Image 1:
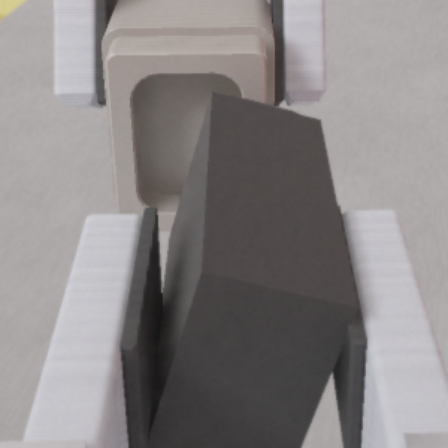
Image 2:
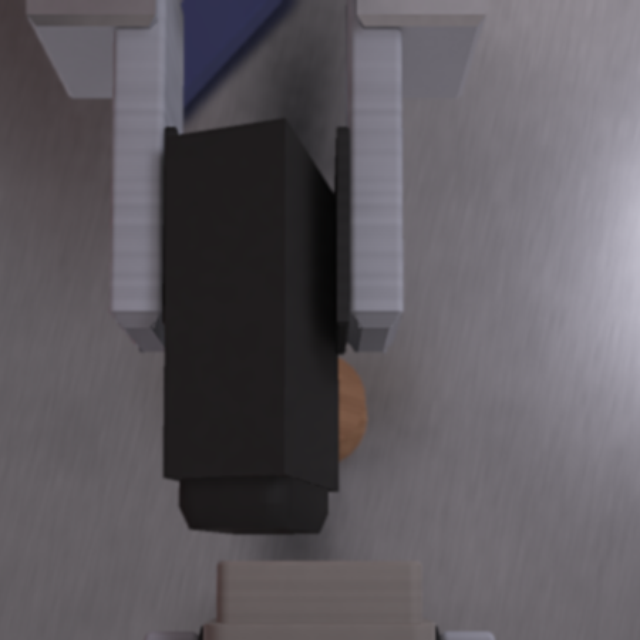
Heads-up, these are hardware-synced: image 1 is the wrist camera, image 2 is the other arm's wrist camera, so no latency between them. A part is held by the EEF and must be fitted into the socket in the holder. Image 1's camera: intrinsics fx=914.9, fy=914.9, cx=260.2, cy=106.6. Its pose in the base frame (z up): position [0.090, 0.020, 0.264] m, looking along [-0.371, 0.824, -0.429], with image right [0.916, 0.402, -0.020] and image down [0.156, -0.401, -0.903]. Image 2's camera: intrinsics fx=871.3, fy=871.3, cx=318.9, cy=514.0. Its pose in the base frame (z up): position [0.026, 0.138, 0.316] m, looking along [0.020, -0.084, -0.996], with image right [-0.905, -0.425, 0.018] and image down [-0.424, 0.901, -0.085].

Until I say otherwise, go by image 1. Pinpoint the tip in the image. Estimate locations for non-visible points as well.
(242, 160)

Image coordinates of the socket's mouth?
(189, 146)

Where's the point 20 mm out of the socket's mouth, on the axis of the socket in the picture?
(182, 210)

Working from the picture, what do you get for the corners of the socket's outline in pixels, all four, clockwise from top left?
(130, 75), (242, 74), (243, 212), (139, 213)

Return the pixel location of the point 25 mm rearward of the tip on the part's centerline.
(243, 248)

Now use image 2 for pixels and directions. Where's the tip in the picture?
(257, 531)

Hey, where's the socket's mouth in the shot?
(319, 562)

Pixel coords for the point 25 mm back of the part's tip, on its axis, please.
(258, 353)

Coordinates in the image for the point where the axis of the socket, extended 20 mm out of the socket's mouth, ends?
(319, 418)

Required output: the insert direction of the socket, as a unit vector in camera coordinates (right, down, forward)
[0.00, 1.00, -0.07]

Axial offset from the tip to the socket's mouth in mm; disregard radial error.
4.3 mm

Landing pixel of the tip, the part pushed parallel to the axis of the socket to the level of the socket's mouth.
(257, 562)

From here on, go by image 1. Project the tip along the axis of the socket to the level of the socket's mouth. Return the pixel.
(242, 147)

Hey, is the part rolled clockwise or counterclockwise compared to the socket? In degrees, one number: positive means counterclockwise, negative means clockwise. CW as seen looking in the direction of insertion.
-17

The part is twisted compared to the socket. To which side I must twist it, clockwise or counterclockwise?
Counterclockwise

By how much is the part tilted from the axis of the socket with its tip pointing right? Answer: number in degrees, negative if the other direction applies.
0

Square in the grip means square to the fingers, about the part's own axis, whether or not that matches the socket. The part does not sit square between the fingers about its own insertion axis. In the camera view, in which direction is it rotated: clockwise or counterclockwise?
Clockwise

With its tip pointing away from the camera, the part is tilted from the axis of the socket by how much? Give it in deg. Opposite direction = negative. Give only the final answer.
0

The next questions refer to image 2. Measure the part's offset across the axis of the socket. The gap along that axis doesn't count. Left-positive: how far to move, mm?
-8.5 mm
